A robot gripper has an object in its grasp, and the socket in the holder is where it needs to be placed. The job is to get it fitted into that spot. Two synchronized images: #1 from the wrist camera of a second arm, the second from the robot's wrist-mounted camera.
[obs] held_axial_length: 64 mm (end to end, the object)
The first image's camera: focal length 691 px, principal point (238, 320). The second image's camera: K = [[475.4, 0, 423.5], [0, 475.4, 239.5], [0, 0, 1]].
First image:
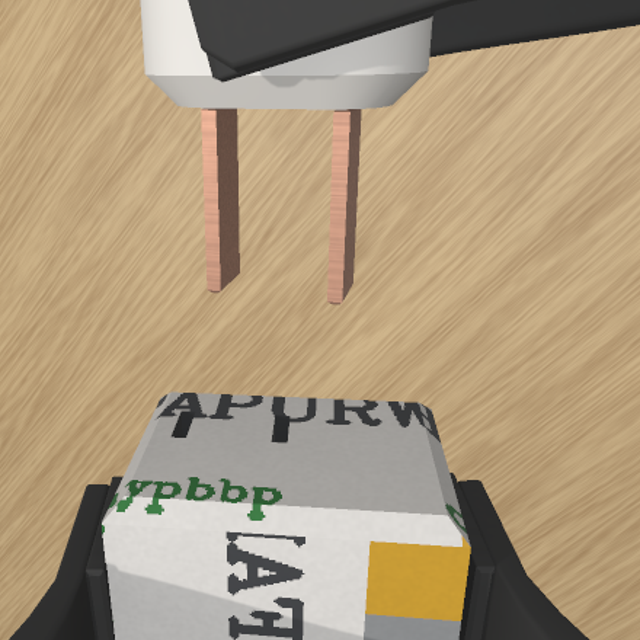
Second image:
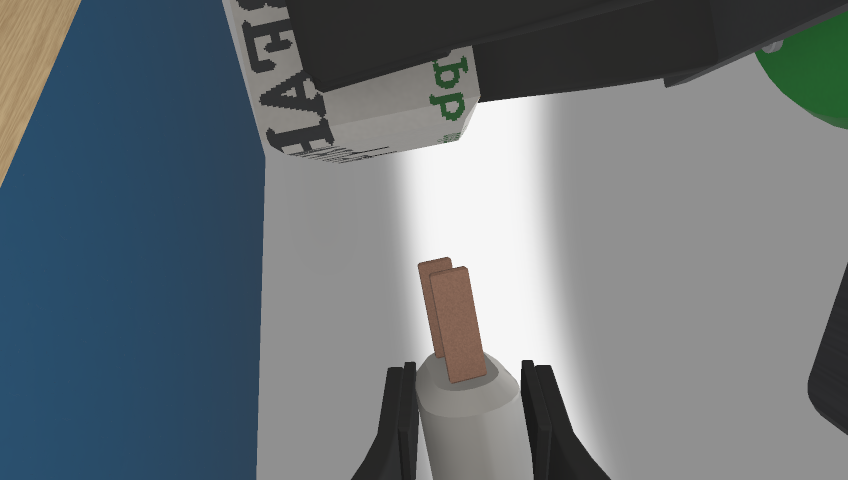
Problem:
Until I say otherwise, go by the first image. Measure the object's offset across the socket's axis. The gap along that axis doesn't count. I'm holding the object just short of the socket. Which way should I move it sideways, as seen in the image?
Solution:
Left.
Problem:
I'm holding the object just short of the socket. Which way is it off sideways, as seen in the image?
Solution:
Right.
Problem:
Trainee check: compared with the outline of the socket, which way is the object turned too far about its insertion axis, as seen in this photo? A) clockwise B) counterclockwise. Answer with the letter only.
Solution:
A
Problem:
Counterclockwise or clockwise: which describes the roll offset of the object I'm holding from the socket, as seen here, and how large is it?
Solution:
Clockwise, 11.8°.
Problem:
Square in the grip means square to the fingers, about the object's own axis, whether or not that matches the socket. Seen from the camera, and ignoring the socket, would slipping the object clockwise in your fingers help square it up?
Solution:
No
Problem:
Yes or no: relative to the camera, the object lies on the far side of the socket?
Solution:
No
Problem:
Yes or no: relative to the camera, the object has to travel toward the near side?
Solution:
No
